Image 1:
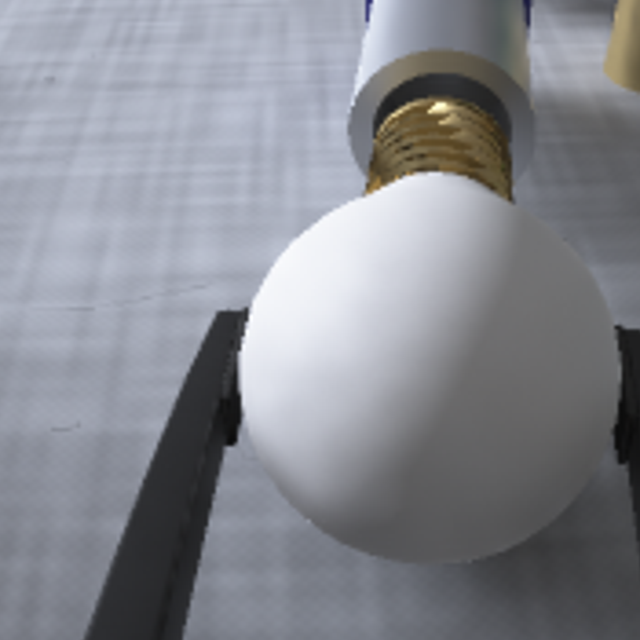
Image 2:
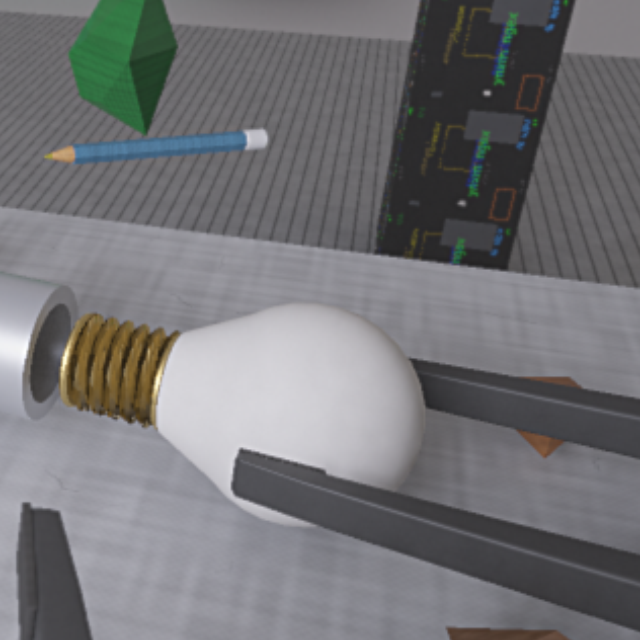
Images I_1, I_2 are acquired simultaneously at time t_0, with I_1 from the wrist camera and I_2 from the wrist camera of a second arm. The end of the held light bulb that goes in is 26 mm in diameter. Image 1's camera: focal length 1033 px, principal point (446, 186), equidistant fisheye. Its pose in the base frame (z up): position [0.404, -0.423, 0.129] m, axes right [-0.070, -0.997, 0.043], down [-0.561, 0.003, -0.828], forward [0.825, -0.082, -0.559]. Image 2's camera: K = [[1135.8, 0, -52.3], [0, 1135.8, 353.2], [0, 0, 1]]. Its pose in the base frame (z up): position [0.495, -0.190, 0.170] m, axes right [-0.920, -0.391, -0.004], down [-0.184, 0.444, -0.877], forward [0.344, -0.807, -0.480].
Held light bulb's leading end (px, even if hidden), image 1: (441, 154)
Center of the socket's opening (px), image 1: (442, 134)
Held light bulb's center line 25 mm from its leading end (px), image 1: (437, 235)
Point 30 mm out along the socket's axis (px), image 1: (437, 227)
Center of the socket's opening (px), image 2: (51, 353)
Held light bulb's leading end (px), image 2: (77, 359)
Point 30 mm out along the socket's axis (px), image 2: (161, 380)
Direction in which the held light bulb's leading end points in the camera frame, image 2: [-0.88, -0.22, 0.42]
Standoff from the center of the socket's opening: 7.3 mm
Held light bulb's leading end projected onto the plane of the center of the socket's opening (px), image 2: (51, 352)
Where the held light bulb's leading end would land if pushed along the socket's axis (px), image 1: (442, 133)
